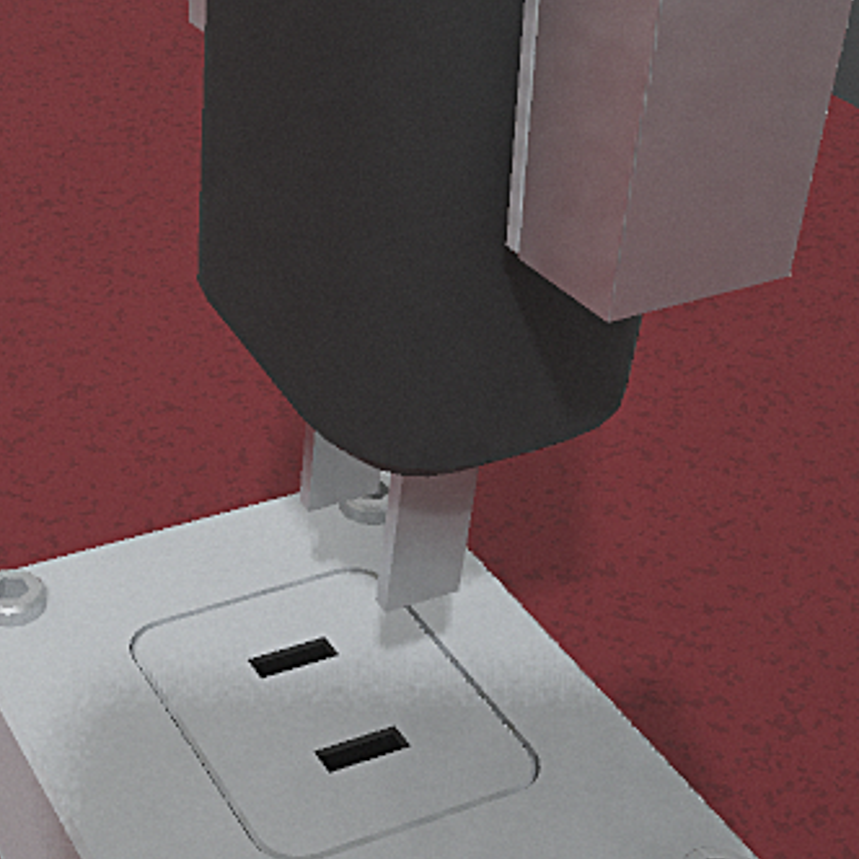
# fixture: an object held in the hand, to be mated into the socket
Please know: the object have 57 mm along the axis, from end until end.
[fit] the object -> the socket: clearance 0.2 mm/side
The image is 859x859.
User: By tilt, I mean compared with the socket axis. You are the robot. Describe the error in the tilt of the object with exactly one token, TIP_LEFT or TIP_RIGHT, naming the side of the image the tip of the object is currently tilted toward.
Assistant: TIP_LEFT
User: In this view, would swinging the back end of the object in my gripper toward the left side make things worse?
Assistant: No
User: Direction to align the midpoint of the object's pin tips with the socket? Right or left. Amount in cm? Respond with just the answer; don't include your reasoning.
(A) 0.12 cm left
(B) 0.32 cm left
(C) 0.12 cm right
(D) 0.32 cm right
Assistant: B
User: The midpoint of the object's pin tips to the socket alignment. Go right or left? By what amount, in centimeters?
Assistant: left, 0.32 cm
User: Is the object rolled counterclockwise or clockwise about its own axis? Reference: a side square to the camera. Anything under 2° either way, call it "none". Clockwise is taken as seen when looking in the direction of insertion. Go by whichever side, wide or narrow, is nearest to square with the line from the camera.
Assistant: counterclockwise
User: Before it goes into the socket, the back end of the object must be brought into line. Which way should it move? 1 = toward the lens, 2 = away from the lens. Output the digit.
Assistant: 2
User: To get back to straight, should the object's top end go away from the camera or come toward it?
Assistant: Away
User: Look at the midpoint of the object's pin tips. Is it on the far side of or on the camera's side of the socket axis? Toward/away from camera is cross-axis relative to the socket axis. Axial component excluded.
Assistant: camera's side
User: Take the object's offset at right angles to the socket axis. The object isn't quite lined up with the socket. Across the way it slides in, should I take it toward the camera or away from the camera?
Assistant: away
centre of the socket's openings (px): (326, 701)
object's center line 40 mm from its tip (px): (434, 67)
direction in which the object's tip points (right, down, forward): [-0.02, 0.74, 0.67]
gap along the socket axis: 1.83 cm
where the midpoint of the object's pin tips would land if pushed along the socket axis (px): (363, 722)
